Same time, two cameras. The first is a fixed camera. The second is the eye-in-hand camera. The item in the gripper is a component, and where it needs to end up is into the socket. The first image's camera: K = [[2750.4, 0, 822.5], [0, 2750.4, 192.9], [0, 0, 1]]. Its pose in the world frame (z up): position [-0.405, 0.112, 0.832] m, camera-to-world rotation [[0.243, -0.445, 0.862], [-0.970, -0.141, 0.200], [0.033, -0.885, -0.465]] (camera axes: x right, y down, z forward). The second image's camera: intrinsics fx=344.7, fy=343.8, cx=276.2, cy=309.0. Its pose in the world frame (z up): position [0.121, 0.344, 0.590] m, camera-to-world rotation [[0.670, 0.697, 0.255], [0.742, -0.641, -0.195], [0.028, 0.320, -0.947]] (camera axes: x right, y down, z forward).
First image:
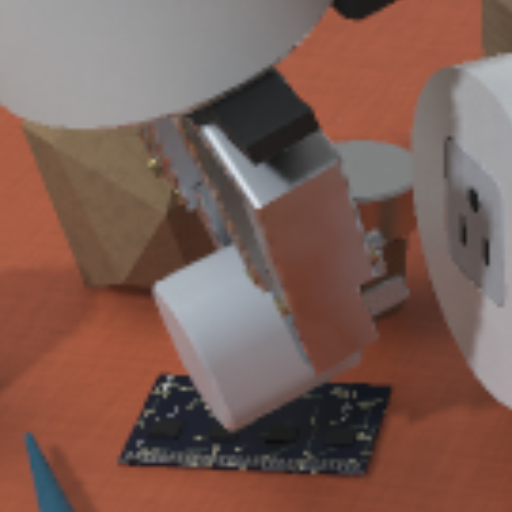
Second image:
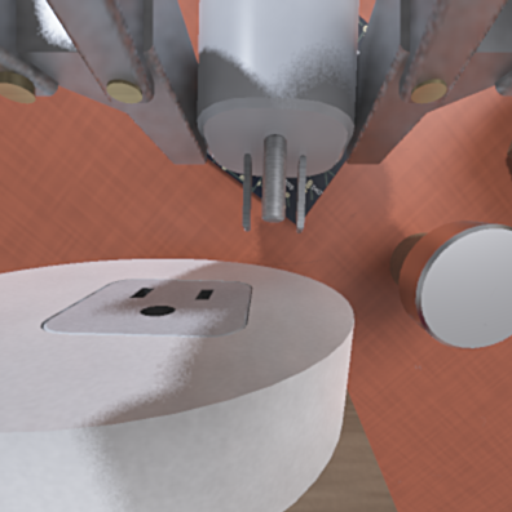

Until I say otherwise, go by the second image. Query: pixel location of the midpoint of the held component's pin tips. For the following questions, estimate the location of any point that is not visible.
(273, 226)
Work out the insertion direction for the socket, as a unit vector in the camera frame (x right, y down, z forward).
[-0.04, 0.95, 0.32]
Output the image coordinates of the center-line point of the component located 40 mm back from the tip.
(278, 41)
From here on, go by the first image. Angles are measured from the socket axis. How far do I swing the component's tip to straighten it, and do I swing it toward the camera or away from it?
8.4°, away from the camera
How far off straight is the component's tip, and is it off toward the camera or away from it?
8.4°, toward the camera
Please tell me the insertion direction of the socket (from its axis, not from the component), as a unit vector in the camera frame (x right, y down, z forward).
[0.85, -0.22, 0.48]
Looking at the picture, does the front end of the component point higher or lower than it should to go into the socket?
higher
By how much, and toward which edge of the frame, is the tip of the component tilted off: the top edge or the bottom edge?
13.5° toward the top edge
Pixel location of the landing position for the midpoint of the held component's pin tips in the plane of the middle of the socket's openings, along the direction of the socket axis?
(439, 243)
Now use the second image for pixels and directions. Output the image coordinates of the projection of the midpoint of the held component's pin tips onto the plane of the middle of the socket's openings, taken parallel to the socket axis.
(271, 283)
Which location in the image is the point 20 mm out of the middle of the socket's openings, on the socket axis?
(159, 190)
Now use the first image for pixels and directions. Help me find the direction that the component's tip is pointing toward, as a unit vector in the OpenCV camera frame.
[0.83, -0.45, 0.33]
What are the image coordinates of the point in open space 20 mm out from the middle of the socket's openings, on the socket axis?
(394, 241)
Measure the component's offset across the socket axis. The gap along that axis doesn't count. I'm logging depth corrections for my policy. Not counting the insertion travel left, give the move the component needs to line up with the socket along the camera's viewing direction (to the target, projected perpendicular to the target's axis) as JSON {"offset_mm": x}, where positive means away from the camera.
{"offset_mm": -25.2}
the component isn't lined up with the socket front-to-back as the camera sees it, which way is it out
back, away from the camera
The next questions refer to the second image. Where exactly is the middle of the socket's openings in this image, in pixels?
(167, 300)
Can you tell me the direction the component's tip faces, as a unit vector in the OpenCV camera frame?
[-0.03, 1.00, 0.05]
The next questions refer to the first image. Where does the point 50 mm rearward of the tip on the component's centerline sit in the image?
(198, 355)
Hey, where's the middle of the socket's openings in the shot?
(474, 221)
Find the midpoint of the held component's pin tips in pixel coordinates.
(388, 256)
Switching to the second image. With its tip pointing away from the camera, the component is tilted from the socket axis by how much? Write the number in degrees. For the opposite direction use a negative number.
-15.7
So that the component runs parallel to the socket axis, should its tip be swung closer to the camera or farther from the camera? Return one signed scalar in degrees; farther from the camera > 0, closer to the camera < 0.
+15.7
